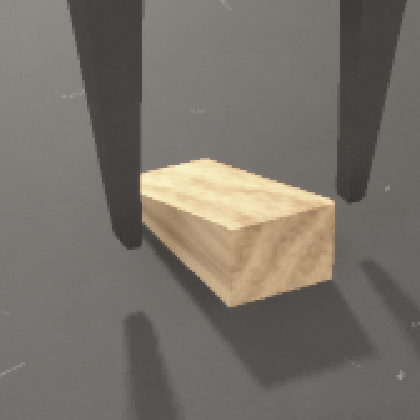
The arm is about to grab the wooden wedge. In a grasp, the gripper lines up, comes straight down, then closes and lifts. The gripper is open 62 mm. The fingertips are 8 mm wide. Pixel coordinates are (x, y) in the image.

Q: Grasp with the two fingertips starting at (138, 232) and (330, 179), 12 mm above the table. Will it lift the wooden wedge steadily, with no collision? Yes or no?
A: Yes
